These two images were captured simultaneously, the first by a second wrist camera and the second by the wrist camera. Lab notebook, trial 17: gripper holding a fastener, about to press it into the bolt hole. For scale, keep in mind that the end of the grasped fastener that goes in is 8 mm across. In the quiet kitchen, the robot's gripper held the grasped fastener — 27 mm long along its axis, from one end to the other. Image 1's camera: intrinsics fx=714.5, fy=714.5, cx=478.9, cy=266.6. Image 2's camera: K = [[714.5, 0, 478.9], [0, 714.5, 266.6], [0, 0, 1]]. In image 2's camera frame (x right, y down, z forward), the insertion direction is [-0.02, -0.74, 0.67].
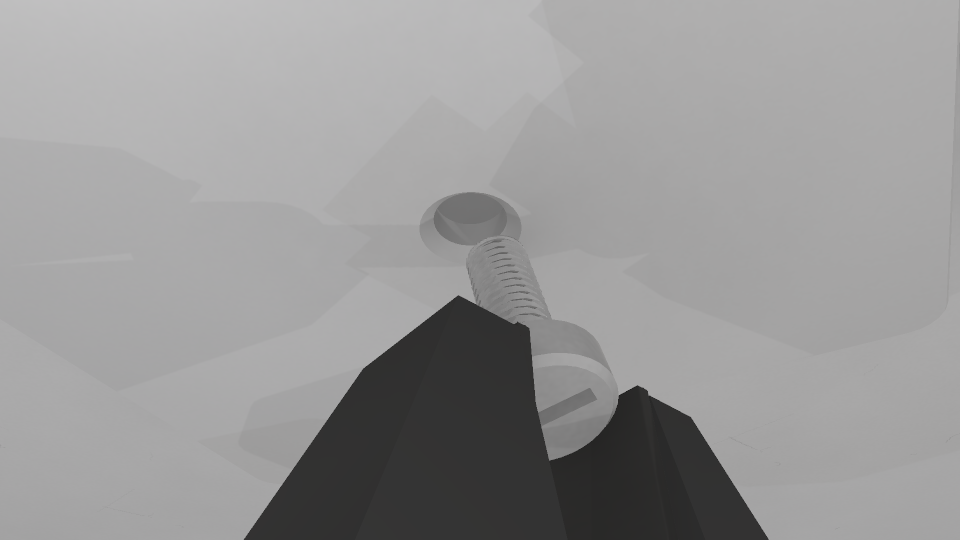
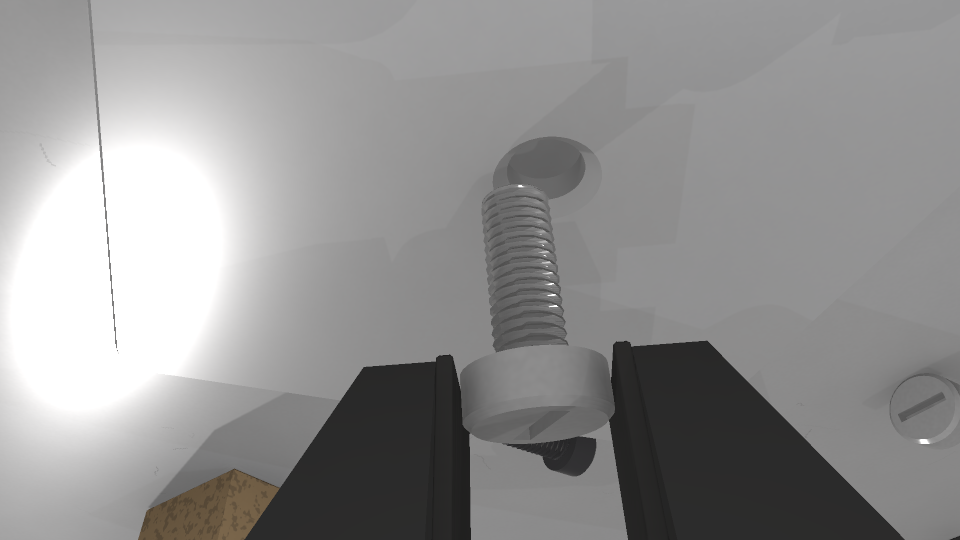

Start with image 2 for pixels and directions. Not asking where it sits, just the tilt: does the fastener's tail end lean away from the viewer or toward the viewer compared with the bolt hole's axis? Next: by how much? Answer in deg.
15 degrees away
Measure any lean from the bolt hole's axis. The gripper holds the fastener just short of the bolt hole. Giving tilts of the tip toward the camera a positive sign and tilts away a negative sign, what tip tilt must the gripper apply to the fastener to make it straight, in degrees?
-15°
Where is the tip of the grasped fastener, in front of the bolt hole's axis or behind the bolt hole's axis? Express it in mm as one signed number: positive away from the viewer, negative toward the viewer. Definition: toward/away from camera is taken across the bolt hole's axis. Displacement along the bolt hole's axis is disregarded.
0.1
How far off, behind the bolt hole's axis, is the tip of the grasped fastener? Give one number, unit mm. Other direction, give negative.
0.1
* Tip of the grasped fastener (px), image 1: [496, 259]
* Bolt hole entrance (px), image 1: [470, 230]
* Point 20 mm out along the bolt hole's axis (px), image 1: [472, 362]
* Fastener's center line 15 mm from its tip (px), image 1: [520, 338]
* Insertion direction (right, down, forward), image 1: [-0.02, -0.75, 0.66]
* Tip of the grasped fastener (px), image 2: [514, 201]
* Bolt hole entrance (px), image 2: [547, 180]
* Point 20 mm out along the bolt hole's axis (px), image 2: [564, 313]
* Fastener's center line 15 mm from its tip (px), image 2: [527, 319]
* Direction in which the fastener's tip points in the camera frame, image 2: [-0.07, -0.88, 0.46]
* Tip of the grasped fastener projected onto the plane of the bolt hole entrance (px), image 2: [513, 185]
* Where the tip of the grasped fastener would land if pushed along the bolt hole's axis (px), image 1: [495, 243]
